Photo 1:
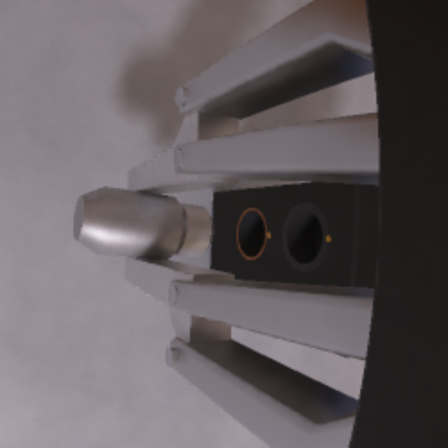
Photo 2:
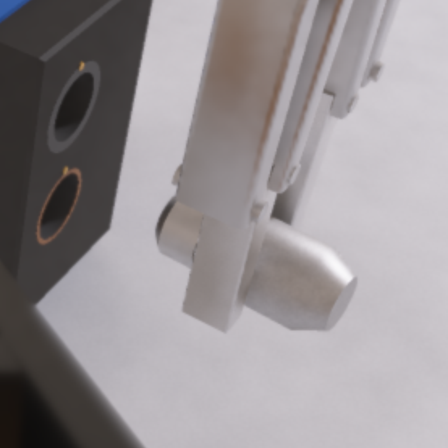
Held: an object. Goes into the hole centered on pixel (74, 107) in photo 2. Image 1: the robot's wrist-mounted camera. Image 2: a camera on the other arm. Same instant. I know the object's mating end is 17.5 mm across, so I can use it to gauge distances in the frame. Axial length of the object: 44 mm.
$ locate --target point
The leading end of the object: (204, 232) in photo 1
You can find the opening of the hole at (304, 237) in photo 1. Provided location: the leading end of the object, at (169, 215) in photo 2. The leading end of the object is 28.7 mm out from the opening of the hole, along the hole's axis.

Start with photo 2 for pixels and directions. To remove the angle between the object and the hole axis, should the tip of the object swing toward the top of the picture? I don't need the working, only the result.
No

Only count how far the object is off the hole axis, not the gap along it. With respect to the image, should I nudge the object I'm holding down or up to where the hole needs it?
up

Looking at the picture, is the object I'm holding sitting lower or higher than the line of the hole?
lower

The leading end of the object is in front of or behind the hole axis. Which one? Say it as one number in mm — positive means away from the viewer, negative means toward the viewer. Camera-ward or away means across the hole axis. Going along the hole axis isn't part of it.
11.9

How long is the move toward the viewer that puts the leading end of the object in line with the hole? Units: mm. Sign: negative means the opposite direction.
11.9

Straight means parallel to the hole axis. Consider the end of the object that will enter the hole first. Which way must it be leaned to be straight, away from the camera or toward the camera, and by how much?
Toward the camera, 4°

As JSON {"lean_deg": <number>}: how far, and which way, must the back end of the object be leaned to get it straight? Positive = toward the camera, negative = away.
{"lean_deg": -4}
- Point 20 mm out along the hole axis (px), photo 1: (257, 235)
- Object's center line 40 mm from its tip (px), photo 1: (90, 219)
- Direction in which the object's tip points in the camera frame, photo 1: [0.92, 0.08, 0.38]
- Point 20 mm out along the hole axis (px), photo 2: (148, 139)
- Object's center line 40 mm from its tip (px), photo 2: (326, 295)
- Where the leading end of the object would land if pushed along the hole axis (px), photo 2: (65, 167)
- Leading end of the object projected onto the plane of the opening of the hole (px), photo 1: (270, 235)
